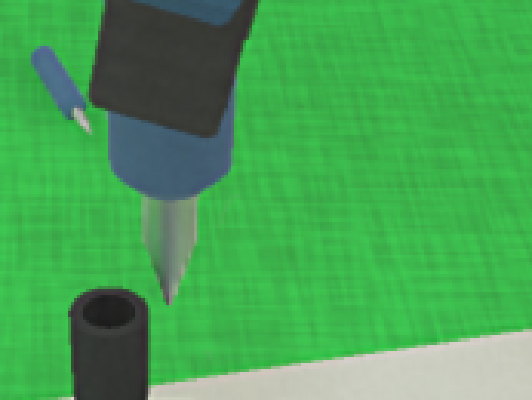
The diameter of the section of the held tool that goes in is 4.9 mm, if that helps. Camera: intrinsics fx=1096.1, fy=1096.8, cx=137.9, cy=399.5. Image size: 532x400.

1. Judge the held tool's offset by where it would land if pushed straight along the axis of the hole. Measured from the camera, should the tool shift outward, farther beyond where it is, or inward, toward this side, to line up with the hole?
Outward

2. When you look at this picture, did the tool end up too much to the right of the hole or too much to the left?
right
